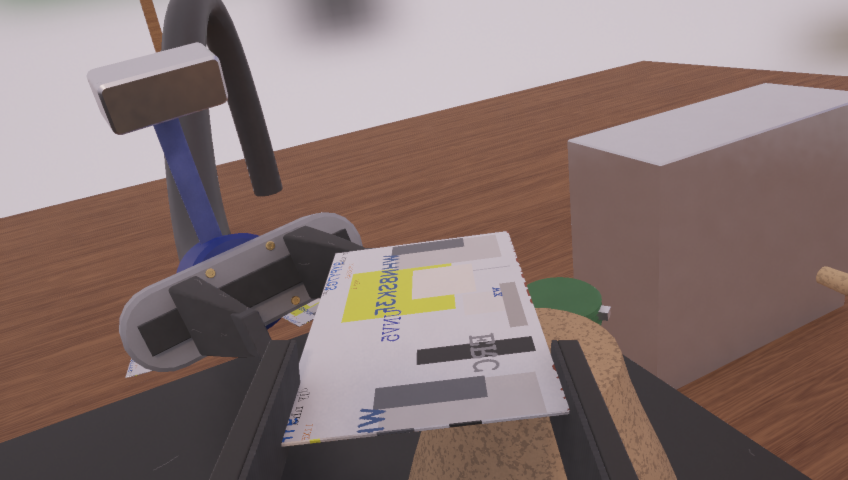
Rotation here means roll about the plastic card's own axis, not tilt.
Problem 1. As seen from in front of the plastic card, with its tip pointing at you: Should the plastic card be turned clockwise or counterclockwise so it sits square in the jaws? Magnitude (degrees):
8.0° counterclockwise
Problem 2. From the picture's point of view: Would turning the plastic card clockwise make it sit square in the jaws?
yes
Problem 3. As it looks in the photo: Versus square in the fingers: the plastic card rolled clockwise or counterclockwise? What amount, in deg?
8.0° counterclockwise
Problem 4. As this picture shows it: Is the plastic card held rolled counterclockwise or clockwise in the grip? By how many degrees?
8.0° counterclockwise
